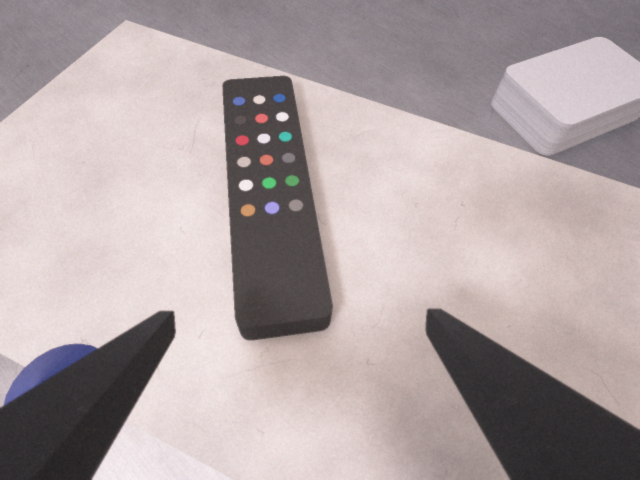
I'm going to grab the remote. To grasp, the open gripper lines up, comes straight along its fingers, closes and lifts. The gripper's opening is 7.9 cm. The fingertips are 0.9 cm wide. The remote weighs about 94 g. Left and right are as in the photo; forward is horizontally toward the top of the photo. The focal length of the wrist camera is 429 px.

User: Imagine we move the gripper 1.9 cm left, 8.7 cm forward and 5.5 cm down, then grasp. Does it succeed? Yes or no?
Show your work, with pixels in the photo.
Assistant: Open fingertips: [194, 201] and [344, 202]
Their height above the table: 0.9 cm
Way in: clear.
The fingers overlap it by 1.6 cm from their tips.
Width at the pads: 4.4 cm
Once gripped, the pads press on it about 10° from head-on.
Weight: about 94 g
Center of mass: [269, 187]
The pads can hold that.
Answer: Yes
